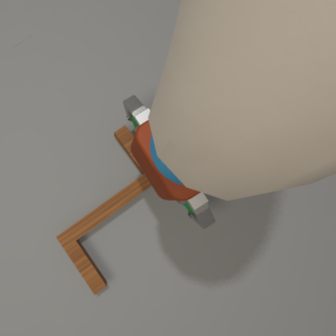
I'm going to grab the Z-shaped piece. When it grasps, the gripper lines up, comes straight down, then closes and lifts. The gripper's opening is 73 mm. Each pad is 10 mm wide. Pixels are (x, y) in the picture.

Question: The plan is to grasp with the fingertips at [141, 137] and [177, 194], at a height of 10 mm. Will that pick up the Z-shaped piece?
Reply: No
